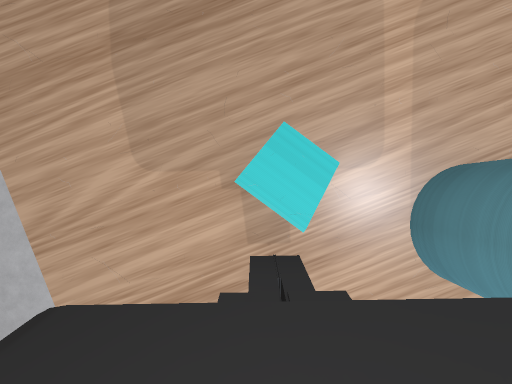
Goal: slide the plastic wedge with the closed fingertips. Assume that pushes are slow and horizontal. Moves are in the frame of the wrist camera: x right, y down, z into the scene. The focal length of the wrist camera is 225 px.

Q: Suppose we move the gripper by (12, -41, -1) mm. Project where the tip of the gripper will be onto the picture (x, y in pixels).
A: (295, 200)

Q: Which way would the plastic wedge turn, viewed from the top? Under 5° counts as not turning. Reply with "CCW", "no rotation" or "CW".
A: CCW

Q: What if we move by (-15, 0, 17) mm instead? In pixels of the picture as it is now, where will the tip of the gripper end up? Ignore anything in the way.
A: (249, 262)
